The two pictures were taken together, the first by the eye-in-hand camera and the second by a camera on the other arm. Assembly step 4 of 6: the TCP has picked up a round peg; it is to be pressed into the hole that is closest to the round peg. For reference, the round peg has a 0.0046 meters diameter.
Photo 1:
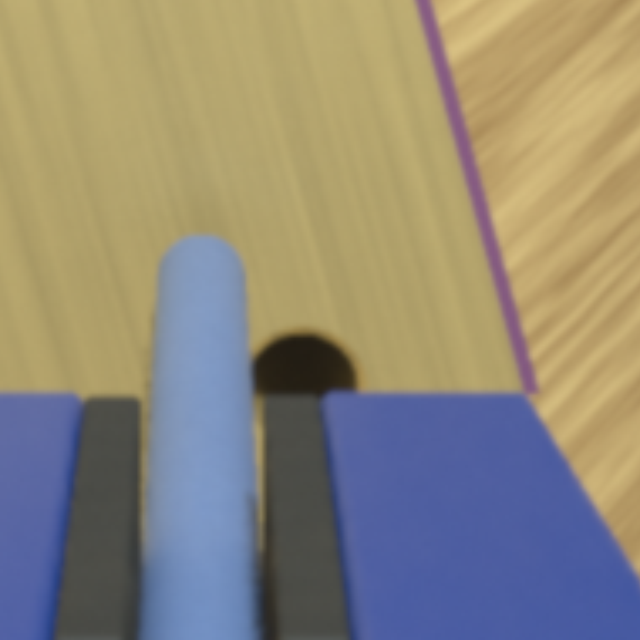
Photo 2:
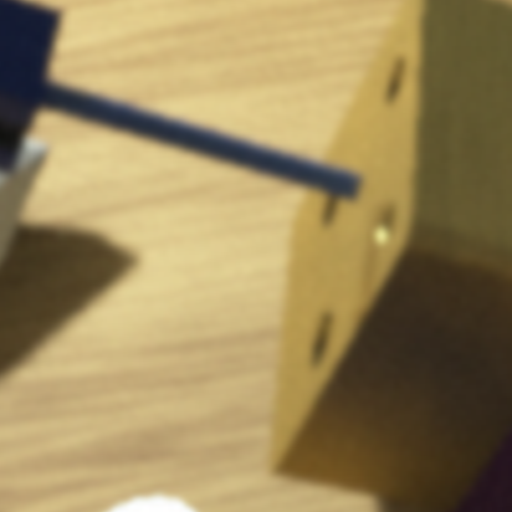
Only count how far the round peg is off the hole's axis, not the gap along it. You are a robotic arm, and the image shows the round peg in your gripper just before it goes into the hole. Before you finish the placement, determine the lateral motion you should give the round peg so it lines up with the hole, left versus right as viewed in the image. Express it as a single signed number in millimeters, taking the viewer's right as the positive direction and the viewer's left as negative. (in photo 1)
+4.9 mm

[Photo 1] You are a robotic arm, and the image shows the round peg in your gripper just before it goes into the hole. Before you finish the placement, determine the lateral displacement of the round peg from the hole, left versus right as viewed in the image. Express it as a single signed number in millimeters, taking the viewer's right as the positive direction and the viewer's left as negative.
-4.9 mm

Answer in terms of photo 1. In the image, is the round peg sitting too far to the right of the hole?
No

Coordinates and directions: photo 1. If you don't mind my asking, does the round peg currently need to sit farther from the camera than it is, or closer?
farther

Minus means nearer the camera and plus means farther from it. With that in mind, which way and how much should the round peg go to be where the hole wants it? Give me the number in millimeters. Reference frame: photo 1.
+7.6 mm

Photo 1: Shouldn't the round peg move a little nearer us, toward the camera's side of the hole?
No
